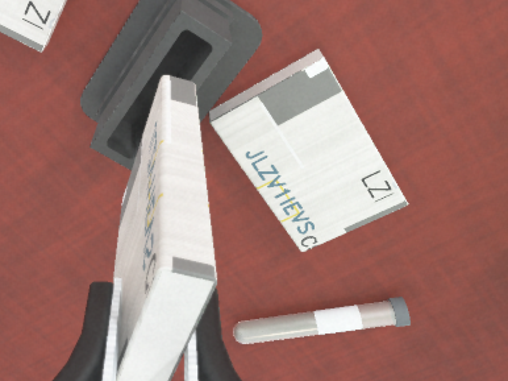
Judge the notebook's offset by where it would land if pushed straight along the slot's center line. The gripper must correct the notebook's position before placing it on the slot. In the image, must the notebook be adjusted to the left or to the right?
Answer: To the left

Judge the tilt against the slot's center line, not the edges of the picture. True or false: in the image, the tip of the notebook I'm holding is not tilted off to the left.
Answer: False

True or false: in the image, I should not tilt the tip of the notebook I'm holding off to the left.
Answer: True

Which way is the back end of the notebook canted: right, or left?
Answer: It's canted right.

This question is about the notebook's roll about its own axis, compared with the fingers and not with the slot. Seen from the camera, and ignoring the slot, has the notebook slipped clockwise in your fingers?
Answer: Yes

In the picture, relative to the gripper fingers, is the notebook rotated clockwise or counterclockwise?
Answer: It's rotated clockwise.

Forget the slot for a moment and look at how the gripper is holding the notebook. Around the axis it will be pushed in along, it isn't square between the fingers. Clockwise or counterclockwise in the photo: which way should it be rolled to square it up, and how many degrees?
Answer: counterclockwise, 14 degrees

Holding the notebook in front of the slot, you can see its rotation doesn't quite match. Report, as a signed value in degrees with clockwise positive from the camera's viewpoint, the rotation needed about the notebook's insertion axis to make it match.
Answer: +16 degrees

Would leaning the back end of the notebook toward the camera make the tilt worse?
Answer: No

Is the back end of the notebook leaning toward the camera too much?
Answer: No

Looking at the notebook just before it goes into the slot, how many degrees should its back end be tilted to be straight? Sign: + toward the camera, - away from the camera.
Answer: +2°

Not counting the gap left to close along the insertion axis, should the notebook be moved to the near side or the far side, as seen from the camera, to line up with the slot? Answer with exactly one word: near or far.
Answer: near
